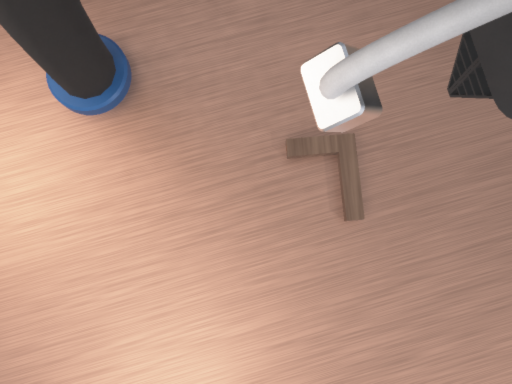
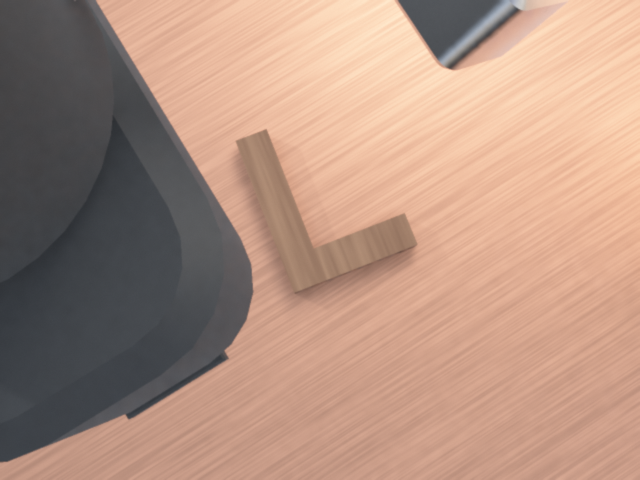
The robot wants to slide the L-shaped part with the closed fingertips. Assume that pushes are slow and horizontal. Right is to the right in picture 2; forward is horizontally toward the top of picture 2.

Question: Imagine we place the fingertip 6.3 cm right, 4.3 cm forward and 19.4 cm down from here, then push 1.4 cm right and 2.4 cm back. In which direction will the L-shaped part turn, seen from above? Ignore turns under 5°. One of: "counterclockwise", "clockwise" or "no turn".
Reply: clockwise
